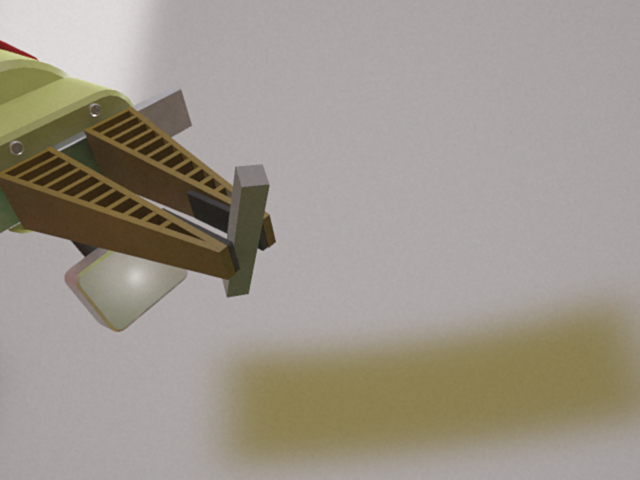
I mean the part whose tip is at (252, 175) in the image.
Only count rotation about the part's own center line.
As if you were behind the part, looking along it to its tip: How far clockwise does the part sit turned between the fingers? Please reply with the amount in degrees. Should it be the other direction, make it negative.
-32
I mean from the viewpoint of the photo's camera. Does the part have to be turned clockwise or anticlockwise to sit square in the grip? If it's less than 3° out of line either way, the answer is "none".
anticlockwise
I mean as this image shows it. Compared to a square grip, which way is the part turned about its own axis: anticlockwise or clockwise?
clockwise
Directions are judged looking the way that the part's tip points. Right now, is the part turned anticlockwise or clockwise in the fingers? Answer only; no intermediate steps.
anticlockwise
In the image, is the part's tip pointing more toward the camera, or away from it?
toward
